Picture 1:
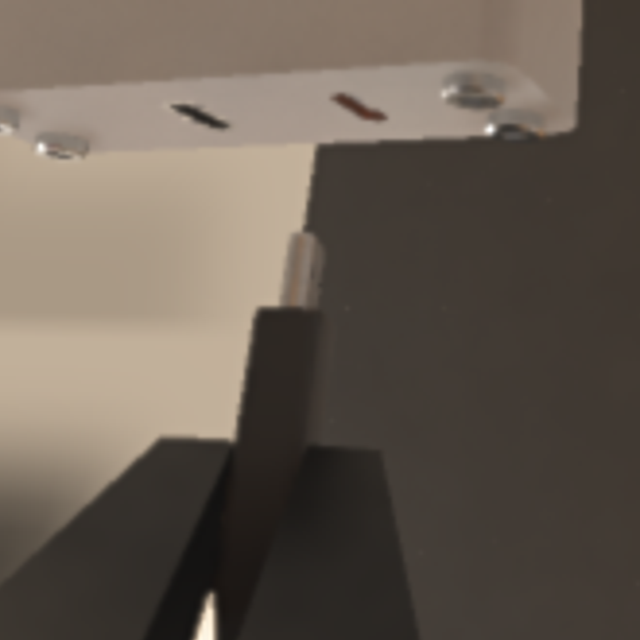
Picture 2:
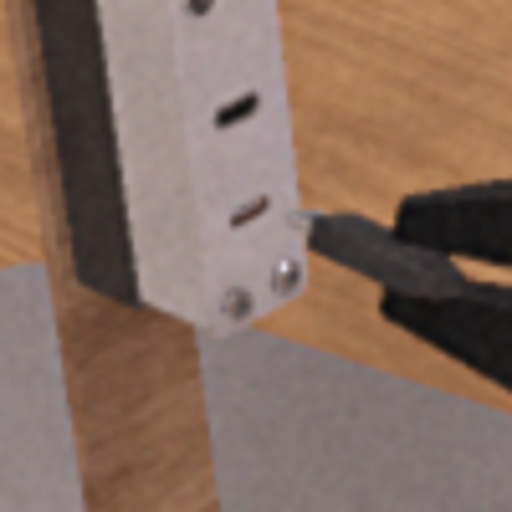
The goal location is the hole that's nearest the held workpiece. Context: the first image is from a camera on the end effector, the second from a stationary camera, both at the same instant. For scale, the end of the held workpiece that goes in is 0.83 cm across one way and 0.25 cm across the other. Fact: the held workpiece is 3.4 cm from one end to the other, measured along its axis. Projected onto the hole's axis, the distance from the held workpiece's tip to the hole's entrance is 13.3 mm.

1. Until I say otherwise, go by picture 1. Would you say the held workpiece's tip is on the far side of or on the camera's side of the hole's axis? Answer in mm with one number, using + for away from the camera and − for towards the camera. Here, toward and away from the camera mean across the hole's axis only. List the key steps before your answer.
Picture 1: tip at [307, 240], hole at [360, 108]
Picture 2: tip at [301, 216], hole at [249, 211]
Let g be the gap along the axis, d the offset away from picture 1's camera, and s the offset to the right in picture 1
s ≈ -3.1 mm
In picture 1 it looks 13.2 mm out along the axis: 0.96 g + 0.29 d = 13.2
In picture 2 it looks 8.2 mm out along the axis: 0.73 g - 0.67 d + 0.12 s = 8.2
Solving: g = 13.3 mm, d = 1.6 mm
=> 1.6

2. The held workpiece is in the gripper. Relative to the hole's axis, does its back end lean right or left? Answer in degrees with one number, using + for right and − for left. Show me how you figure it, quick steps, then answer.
Tip at [307, 240]
20 mm back along its center line: [275, 469]
If it were straight, that would be at [270, 469]
The difference has a component of 4.9 px right
At about 11.42 px/mm, that's 4.9 / 11.42 = 0.4 mm
Its back end leans asin(0.4 / 20) = 1° that way, so its tip points left
=> 1

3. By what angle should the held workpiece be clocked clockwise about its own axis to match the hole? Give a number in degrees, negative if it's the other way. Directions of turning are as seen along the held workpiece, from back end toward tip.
-21
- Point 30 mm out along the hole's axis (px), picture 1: [311, 430]
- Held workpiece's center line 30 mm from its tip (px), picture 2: [428, 276]
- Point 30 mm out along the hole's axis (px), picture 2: [372, 266]
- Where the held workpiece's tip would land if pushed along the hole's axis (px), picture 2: [247, 193]
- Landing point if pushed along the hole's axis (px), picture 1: [329, 109]

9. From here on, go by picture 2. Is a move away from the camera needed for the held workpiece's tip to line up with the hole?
Yes

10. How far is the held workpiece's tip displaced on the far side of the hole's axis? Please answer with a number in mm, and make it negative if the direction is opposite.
-2.2
